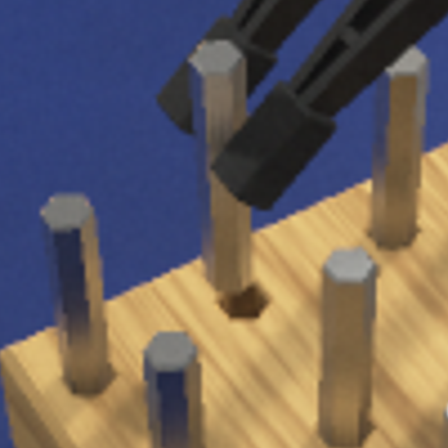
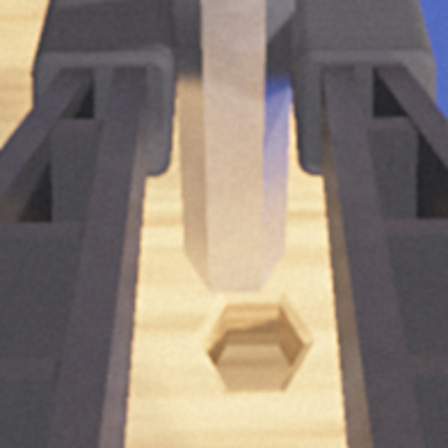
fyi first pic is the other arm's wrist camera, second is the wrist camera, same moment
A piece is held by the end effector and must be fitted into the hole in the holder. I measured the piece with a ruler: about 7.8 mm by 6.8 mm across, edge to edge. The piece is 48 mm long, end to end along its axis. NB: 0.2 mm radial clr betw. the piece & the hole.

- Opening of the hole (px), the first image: (243, 300)
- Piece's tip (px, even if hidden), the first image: (228, 278)
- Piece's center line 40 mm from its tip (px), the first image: (219, 95)
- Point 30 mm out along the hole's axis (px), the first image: (239, 171)
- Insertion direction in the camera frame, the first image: [0.06, 0.60, 0.80]
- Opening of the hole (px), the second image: (253, 341)
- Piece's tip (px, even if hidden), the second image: (234, 254)
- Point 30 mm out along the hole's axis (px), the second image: (254, 167)
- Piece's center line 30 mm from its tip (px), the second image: (233, 55)
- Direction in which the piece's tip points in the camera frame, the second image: [-0.02, 0.55, 0.83]
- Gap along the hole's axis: 9.0 mm
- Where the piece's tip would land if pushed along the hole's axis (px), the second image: (235, 302)
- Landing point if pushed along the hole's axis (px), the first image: (230, 314)
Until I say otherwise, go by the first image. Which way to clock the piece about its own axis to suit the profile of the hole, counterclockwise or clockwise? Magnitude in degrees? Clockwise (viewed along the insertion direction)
0°
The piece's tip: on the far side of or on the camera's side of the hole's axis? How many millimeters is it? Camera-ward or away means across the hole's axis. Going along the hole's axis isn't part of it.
Camera's side, 2.8 mm
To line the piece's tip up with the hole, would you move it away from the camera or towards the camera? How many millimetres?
Away, 2.8 mm
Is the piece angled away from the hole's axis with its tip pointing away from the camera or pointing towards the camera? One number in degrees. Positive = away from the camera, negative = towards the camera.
0
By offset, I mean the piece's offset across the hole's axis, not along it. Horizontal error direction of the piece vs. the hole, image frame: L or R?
L
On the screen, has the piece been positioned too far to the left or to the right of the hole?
It has been positioned too far to the left.
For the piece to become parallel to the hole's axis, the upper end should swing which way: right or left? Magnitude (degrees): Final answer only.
Right, 1°
